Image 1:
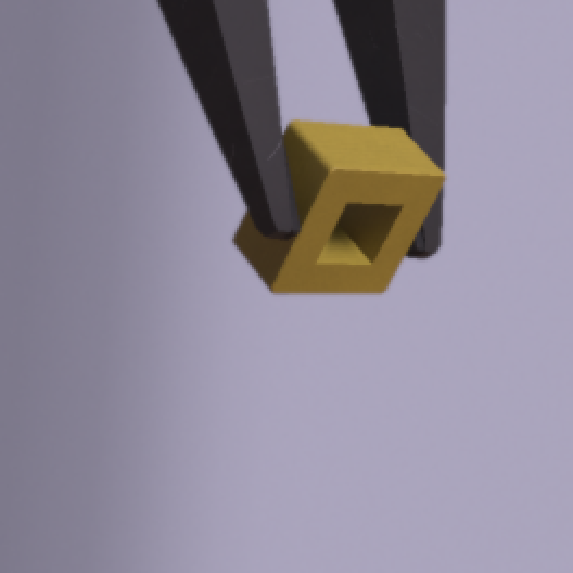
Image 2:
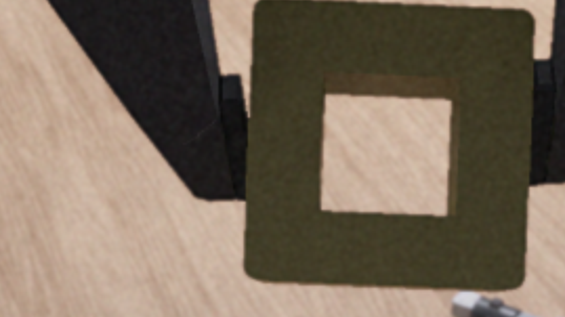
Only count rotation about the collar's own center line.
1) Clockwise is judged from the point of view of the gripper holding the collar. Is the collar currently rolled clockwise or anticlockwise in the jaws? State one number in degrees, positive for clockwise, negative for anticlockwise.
5
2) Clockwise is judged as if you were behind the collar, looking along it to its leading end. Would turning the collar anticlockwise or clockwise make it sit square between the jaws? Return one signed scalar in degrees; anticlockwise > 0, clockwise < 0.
5
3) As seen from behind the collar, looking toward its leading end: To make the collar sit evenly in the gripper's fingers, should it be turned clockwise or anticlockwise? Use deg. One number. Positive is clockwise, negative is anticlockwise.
-5
